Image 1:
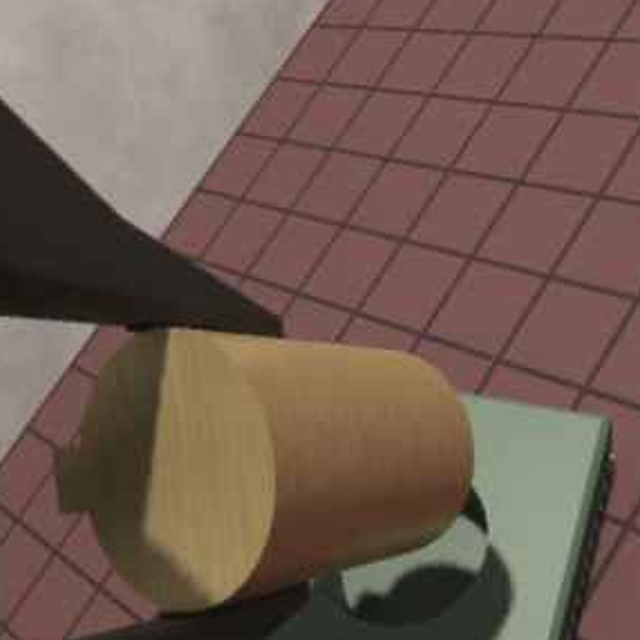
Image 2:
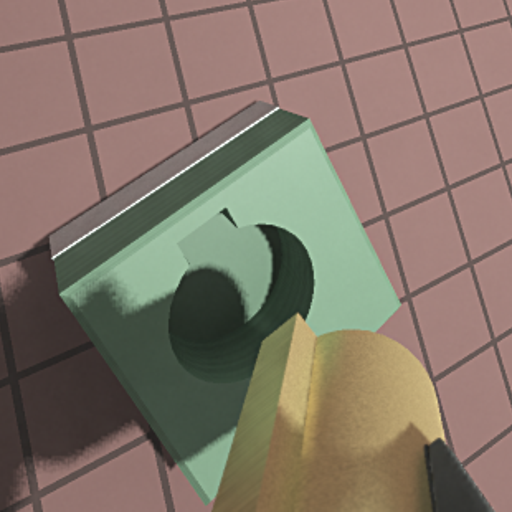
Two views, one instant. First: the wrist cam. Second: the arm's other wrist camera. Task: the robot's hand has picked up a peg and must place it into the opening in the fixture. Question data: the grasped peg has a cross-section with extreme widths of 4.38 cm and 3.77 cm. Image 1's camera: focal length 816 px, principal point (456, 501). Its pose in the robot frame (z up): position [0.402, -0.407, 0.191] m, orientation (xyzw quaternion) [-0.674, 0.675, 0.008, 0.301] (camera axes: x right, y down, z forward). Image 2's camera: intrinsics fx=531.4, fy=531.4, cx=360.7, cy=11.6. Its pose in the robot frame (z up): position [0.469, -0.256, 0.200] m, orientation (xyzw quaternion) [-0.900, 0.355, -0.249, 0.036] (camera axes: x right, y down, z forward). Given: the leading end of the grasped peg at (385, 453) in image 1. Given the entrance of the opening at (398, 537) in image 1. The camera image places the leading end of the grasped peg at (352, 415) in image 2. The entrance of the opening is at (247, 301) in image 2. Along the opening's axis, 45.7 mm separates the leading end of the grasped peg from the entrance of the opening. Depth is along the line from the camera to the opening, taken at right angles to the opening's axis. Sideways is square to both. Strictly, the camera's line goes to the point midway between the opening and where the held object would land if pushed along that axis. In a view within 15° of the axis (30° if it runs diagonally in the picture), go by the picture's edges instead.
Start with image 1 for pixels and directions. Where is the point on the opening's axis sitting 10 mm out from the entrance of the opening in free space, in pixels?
(387, 523)
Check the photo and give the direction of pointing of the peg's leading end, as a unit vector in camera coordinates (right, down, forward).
[0.51, -0.10, 0.86]
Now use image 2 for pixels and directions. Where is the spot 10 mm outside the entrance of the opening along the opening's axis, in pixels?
(260, 318)
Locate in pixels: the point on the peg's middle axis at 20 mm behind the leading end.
(350, 500)
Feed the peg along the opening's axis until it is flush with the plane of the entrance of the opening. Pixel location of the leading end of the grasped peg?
(268, 317)
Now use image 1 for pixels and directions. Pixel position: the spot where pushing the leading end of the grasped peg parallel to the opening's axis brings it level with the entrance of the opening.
(436, 533)
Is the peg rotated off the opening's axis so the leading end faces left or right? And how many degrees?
Right, 21°
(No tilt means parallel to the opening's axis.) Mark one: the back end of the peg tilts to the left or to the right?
left
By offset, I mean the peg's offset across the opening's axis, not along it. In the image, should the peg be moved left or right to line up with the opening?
Left
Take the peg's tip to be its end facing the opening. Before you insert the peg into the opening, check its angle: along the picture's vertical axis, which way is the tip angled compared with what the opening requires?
Up
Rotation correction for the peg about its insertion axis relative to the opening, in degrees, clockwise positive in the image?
+11
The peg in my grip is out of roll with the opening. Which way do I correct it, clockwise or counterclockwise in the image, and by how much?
Clockwise, by 11°.
